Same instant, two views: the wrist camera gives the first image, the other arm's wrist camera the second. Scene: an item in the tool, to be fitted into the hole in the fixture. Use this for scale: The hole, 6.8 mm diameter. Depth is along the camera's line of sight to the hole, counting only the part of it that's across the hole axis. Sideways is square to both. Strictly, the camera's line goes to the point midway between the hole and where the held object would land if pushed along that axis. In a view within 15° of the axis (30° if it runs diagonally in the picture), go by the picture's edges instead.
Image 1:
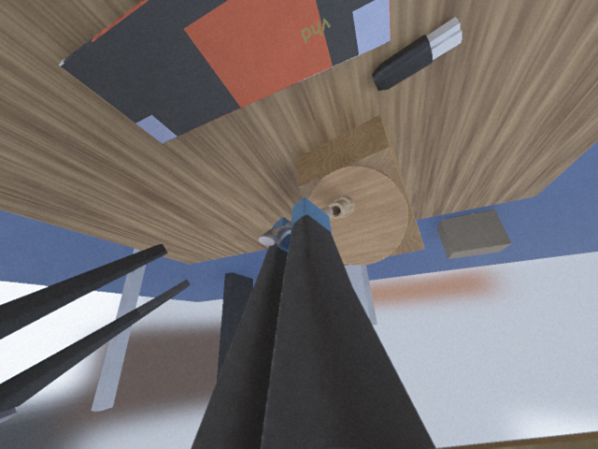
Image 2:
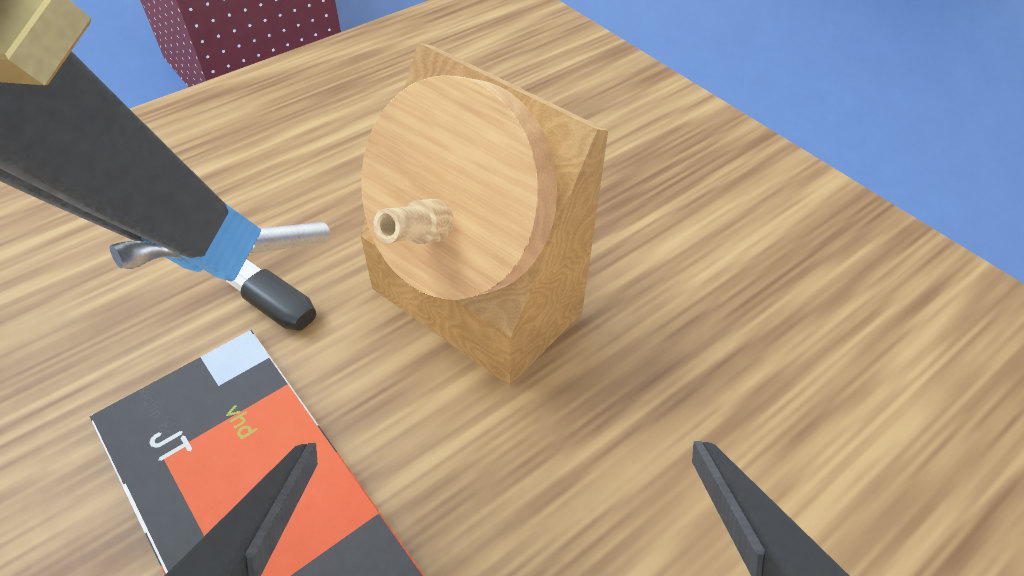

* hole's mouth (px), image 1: (335, 210)
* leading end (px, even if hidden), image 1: (327, 211)
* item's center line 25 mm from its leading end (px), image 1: (311, 219)
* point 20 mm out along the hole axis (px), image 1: (325, 215)
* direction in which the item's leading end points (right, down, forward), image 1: [0.44, -0.21, 0.87]
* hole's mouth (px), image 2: (386, 226)
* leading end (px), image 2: (324, 232)
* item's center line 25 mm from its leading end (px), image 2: (255, 240)
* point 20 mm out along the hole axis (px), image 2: (341, 231)
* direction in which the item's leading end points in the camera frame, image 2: [0.54, -0.16, 0.83]
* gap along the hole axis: 23.3 mm
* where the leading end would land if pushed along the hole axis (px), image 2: (376, 226)
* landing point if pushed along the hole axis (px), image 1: (339, 206)

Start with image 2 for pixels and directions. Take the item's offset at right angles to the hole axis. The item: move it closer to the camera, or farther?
Closer

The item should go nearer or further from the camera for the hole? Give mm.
Nearer, 4.1 mm.

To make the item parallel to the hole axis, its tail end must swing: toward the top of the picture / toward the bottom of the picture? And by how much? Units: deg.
0°

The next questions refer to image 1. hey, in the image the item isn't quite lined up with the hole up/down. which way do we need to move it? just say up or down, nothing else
down

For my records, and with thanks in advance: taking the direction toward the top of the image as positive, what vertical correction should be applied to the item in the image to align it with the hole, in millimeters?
-1.6 mm
